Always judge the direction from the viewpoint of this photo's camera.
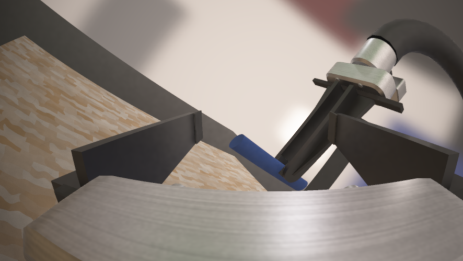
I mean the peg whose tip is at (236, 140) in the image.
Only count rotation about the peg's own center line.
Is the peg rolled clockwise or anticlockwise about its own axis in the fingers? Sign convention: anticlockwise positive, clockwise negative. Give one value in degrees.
-30
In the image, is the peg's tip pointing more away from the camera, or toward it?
toward
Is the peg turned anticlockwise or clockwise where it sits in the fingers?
clockwise
